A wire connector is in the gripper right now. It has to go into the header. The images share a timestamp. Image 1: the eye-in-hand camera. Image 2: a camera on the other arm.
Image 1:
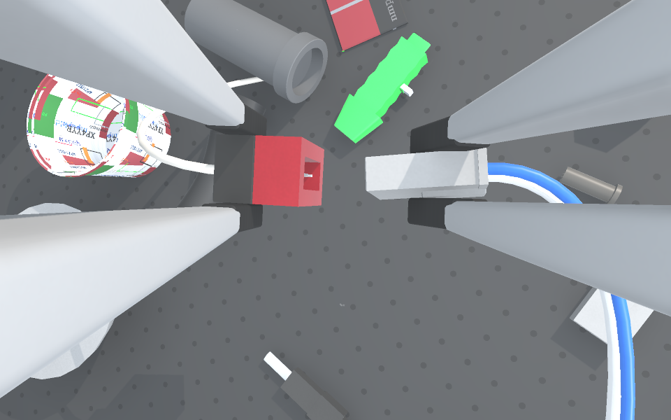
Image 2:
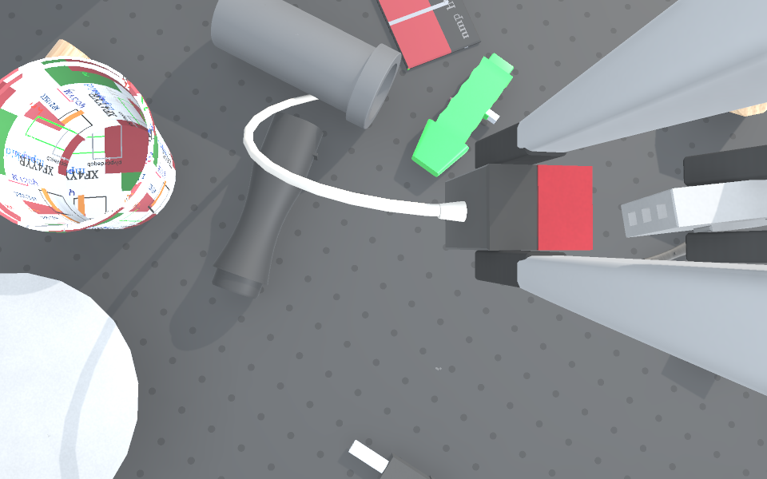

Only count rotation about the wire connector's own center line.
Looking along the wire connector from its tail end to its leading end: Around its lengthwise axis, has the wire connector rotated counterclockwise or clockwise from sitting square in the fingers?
Clockwise
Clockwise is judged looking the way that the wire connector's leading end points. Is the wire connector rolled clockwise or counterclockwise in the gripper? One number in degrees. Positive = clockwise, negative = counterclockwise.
5
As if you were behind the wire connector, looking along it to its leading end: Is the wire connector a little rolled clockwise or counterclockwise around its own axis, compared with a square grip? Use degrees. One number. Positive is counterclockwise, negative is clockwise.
-5
